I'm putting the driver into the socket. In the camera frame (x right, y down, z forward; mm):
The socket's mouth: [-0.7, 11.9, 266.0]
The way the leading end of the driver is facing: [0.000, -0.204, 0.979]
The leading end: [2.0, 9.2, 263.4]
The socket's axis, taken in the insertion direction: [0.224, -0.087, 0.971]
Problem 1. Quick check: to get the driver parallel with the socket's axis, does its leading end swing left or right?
right
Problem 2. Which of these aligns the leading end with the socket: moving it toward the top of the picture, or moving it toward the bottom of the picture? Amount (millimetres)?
down, 3 mm
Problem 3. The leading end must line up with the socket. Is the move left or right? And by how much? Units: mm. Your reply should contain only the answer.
left, 3 mm
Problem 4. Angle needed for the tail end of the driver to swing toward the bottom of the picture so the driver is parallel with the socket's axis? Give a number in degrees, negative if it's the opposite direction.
-6.7
